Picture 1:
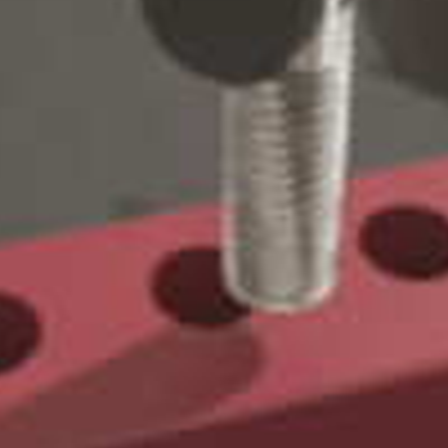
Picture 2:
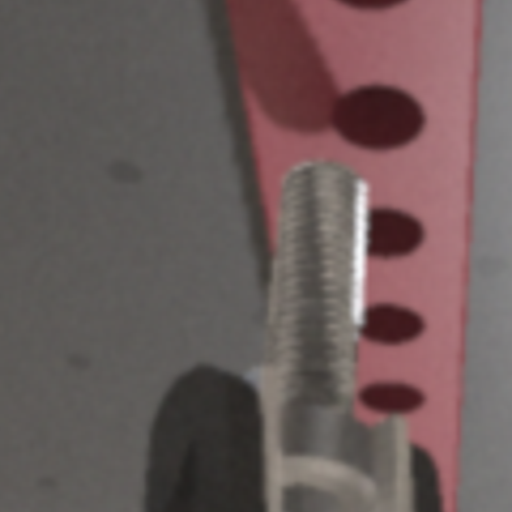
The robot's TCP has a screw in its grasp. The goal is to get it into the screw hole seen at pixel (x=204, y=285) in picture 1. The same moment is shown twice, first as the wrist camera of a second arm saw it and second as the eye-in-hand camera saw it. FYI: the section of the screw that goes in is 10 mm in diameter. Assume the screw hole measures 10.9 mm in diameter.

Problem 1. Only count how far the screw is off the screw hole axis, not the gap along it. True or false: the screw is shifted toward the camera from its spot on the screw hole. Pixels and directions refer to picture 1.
True
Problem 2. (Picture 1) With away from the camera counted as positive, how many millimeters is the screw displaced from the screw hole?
-3.7 mm
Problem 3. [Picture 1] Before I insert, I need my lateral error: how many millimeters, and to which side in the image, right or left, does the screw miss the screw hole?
6.7 mm, right
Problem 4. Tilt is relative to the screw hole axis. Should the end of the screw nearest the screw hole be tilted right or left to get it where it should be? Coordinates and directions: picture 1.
left
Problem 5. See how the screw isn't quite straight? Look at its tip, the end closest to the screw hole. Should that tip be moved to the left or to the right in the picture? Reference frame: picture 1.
Left
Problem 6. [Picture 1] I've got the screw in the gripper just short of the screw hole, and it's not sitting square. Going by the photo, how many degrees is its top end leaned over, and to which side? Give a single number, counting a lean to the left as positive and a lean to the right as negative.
2°
